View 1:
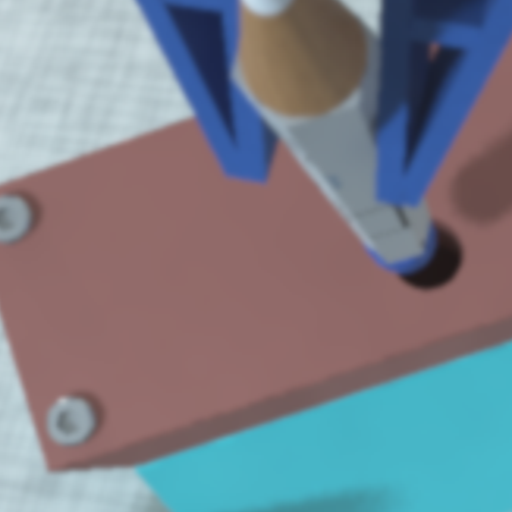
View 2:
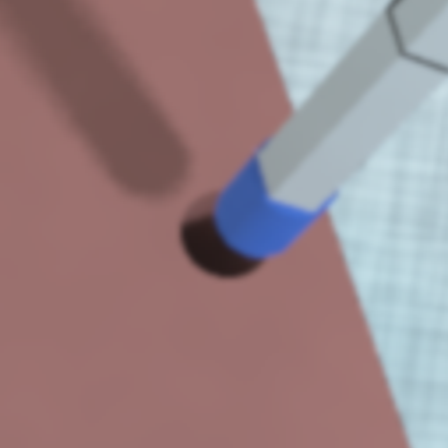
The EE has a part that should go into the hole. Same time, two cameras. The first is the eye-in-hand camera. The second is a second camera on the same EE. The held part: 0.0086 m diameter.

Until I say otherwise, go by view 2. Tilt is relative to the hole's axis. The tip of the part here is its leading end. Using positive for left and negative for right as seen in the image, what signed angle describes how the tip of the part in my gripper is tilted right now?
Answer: 1.8°
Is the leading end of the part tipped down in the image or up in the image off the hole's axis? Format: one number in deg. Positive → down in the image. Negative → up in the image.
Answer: 0.6
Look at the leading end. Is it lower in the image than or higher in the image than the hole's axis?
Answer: lower
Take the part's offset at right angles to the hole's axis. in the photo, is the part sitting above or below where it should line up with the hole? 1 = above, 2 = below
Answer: 2
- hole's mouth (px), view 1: (426, 253)
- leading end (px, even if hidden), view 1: (401, 239)
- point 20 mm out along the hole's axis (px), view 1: (420, 234)
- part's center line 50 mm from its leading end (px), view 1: (375, 190)
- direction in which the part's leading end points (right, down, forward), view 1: [0.09, 0.04, 1.00]
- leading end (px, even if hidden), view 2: (255, 218)
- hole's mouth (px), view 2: (227, 233)
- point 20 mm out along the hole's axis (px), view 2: (285, 162)
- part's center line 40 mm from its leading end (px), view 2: (412, 49)
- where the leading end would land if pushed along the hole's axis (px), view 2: (222, 258)
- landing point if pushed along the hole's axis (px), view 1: (406, 250)
